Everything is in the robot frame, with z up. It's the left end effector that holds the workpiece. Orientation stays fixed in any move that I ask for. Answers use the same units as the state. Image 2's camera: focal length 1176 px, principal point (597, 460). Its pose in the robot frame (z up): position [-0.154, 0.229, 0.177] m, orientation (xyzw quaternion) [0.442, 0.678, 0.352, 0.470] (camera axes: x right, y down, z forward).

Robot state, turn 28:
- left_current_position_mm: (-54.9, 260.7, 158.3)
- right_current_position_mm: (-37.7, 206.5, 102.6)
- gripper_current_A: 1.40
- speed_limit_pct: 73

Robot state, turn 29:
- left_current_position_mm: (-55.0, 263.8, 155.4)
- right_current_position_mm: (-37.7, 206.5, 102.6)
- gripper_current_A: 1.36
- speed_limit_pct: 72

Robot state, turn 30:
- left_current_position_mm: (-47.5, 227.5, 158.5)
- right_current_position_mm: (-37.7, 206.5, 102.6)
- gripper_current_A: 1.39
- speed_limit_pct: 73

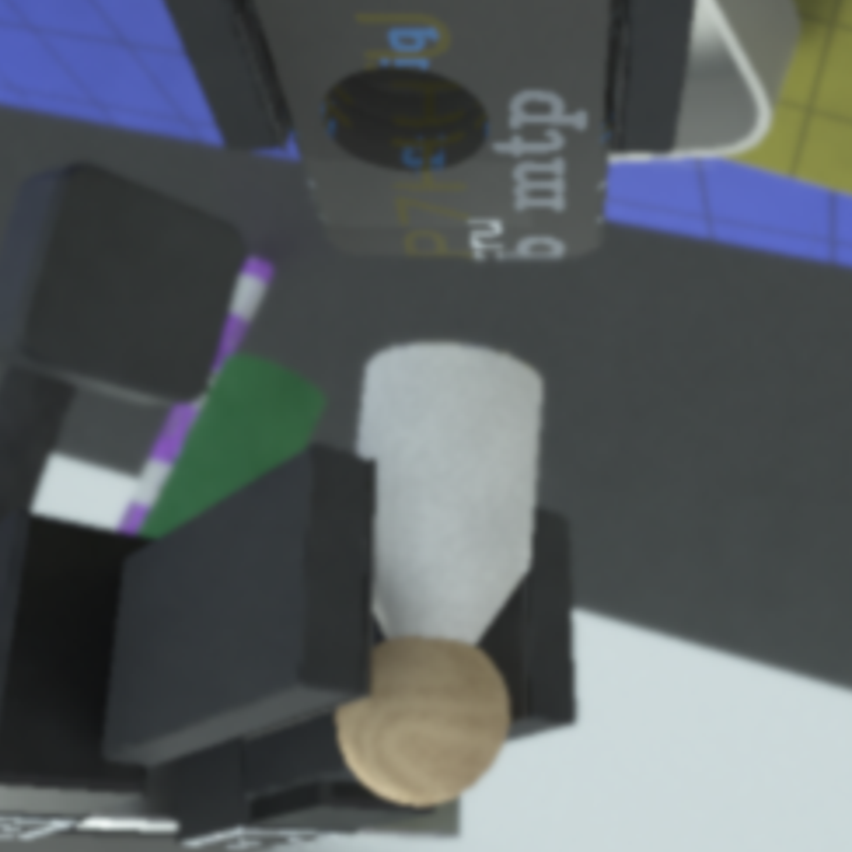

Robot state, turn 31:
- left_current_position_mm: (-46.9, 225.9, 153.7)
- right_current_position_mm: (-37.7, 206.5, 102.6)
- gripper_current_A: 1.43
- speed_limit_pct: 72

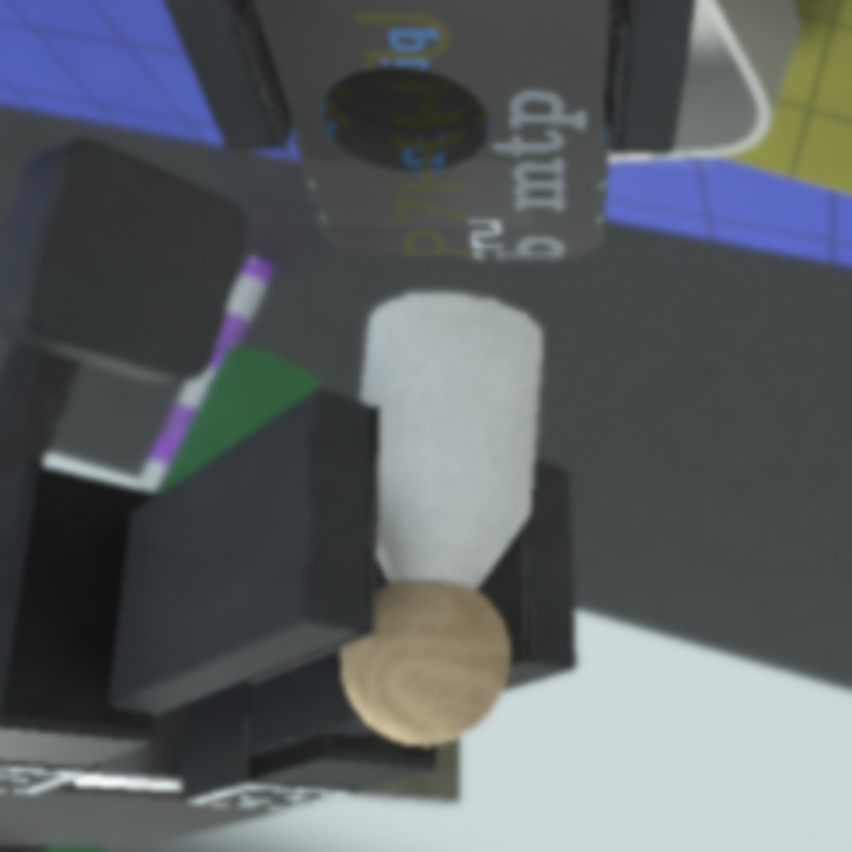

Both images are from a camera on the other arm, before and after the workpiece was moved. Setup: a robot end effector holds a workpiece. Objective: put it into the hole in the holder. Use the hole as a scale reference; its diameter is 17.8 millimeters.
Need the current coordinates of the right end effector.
(-37.7, 206.5, 102.6)
